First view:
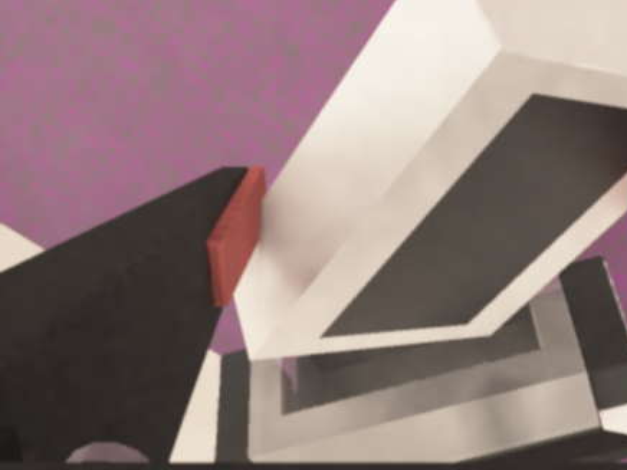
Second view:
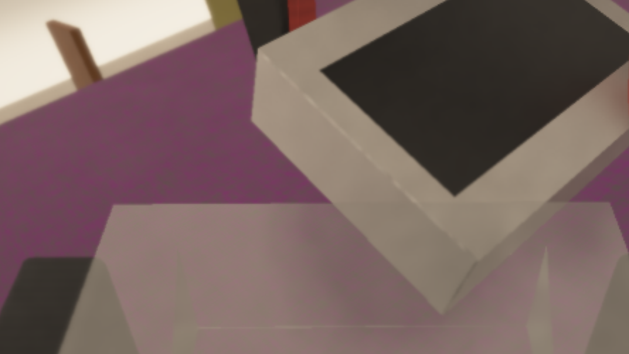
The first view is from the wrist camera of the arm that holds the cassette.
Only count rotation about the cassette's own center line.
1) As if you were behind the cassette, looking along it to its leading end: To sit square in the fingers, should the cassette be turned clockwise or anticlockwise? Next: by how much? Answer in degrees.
clockwise, 25°
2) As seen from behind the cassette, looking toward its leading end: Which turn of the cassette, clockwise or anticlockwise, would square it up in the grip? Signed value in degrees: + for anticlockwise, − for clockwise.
-25
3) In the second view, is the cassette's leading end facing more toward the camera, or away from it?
toward
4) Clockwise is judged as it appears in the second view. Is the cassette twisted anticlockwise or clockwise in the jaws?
clockwise
